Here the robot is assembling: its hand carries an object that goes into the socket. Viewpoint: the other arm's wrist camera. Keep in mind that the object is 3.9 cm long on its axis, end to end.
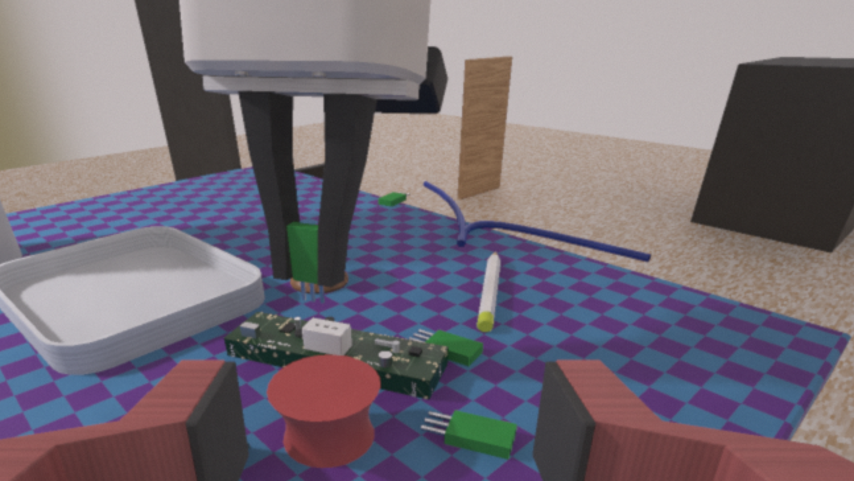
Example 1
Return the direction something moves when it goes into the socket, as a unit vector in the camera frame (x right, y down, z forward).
[0.01, 0.84, 0.54]

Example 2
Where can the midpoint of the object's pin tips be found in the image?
(313, 301)

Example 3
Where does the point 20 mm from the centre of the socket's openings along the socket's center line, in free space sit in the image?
(323, 289)

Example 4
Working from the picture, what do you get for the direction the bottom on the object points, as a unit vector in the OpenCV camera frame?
[0.01, 0.84, 0.54]

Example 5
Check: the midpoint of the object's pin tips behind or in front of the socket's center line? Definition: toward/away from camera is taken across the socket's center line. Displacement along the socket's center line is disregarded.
behind

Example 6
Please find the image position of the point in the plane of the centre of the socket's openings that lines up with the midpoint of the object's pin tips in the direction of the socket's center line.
(315, 321)

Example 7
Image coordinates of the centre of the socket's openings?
(326, 326)

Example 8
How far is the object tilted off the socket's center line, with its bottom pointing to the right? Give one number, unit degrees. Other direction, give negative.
0

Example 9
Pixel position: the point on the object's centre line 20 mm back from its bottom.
(309, 263)

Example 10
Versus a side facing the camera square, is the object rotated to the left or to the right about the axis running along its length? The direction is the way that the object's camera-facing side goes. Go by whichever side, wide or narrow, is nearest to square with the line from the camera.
left

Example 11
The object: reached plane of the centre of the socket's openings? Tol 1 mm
no

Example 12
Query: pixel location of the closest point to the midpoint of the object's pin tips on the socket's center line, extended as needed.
(324, 305)

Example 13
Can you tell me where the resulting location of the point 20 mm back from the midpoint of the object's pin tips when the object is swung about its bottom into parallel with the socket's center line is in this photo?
(309, 263)
